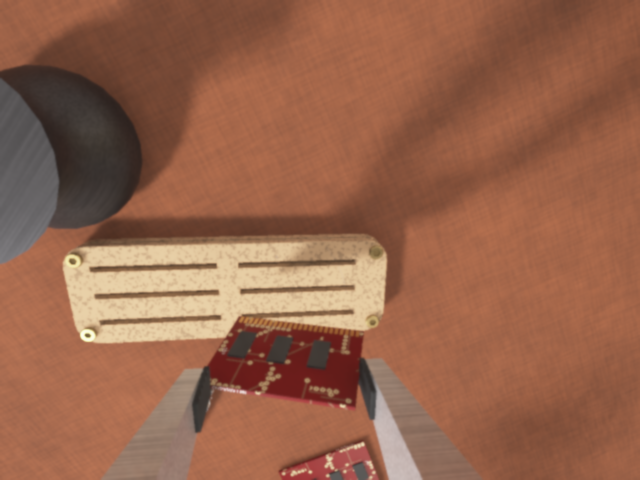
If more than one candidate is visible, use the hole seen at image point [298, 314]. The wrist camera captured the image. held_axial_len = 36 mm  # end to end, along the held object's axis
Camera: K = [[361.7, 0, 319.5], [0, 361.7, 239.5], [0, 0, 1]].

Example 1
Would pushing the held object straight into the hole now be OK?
No. Swing the held object's back end 16.7° right and 6.4° towards the camera, pivoting on its leading end. Move the held object 7.1 mm away from the camera. Then push it straight in.
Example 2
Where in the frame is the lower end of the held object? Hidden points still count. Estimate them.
[299, 324]
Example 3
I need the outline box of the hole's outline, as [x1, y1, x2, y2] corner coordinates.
[241, 309, 354, 319]
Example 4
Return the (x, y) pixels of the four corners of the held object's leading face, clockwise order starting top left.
[240, 315], [362, 330], [362, 333], [240, 319]
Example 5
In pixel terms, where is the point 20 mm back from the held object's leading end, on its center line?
[286, 360]
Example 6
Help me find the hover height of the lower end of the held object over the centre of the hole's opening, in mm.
21.4
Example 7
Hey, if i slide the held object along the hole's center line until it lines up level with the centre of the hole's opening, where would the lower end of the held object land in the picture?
[297, 300]
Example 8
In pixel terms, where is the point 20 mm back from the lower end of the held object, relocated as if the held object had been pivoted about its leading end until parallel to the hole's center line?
[302, 354]
